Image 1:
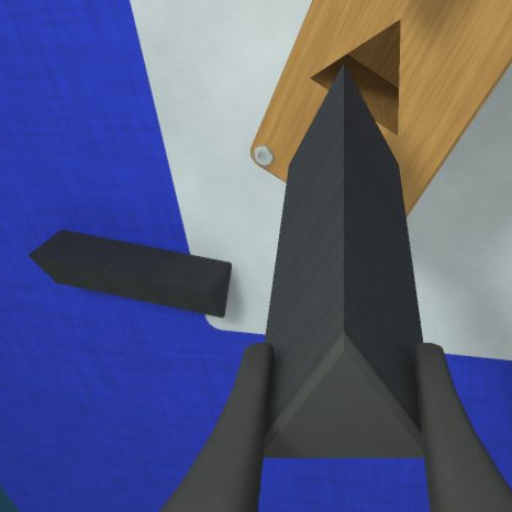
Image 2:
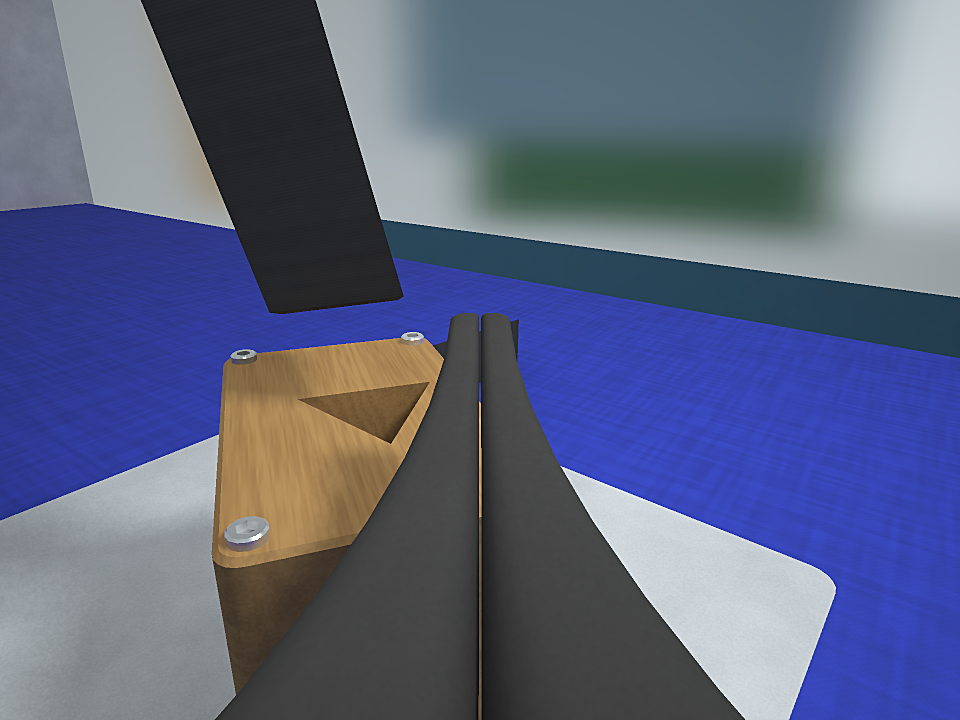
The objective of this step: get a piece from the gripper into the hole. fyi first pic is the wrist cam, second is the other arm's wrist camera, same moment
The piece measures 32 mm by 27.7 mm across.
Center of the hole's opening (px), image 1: (368, 79)
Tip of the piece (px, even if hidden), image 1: (343, 131)
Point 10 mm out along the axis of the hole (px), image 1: (361, 88)
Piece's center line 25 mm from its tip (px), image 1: (343, 173)
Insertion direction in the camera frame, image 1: [0.24, -0.63, 0.74]
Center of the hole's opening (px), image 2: (373, 406)
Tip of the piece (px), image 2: (352, 291)
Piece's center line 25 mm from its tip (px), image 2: (315, 182)
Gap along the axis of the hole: 25.7 mm
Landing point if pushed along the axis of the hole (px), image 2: (358, 395)
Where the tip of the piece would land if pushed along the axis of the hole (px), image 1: (363, 104)
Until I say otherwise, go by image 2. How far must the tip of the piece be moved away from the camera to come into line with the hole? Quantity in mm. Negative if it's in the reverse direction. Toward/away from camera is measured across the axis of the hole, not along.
-6.7
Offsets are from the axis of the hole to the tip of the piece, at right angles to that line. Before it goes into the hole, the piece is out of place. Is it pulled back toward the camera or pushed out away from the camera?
Pushed out
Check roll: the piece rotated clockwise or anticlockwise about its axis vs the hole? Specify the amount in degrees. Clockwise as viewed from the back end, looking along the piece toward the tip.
27 deg anticlockwise
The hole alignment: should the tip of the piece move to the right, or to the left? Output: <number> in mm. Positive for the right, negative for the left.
+3.2
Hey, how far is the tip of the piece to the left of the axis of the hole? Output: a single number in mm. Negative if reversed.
+3.2
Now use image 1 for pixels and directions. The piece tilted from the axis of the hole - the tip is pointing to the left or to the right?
Left
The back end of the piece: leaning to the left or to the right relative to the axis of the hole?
Right
